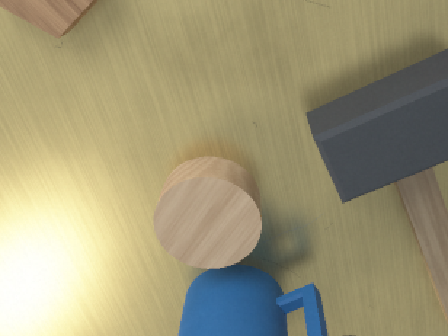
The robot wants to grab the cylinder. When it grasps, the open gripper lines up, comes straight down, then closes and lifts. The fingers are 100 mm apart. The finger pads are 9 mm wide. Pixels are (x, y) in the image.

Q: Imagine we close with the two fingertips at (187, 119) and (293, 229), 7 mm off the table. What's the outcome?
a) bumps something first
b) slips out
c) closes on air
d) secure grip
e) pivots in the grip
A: b
